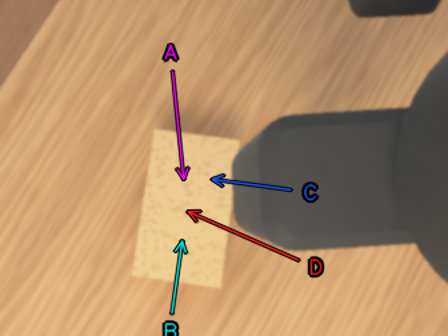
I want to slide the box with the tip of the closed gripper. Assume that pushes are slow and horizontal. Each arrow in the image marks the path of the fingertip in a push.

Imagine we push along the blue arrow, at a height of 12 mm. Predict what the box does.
It slides, and turns counterclockwise by about 15° (seen from above).
